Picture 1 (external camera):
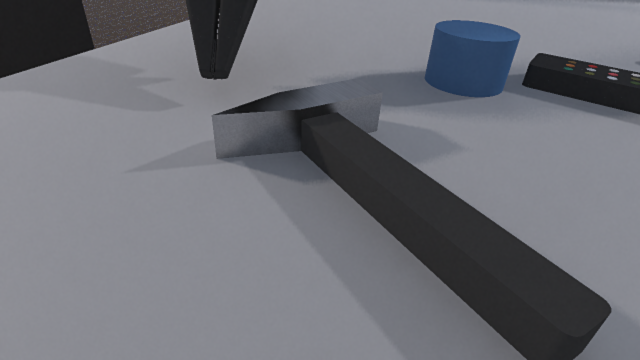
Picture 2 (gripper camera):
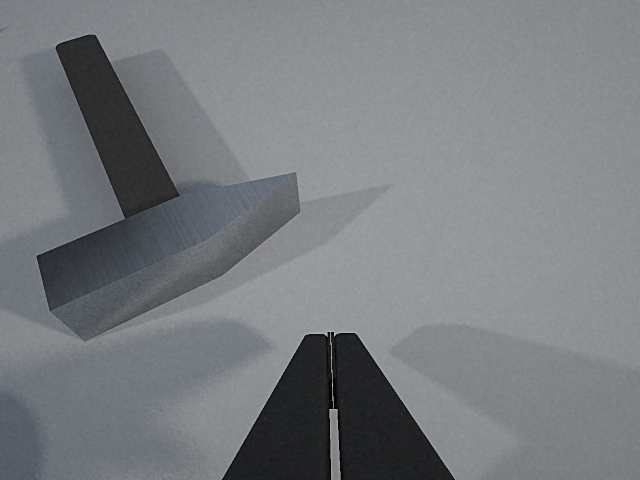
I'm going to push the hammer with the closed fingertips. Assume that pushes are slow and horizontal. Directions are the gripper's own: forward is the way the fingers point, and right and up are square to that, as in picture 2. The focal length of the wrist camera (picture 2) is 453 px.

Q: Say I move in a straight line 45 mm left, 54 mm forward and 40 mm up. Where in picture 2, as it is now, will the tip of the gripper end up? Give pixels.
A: (220, 198)

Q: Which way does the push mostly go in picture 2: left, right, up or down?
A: up

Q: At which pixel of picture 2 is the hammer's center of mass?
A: (159, 238)

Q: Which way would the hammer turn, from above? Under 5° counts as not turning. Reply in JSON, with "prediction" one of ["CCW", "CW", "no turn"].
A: {"prediction": "CCW"}

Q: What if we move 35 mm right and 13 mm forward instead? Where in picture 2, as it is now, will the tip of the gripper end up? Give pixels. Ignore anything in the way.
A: (427, 323)
